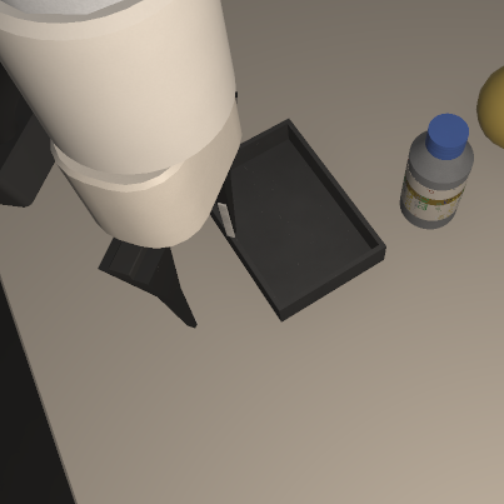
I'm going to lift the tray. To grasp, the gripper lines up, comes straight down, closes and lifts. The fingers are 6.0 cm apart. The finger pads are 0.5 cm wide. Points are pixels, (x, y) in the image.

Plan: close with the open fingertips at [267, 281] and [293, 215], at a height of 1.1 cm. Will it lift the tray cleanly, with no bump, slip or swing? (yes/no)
no
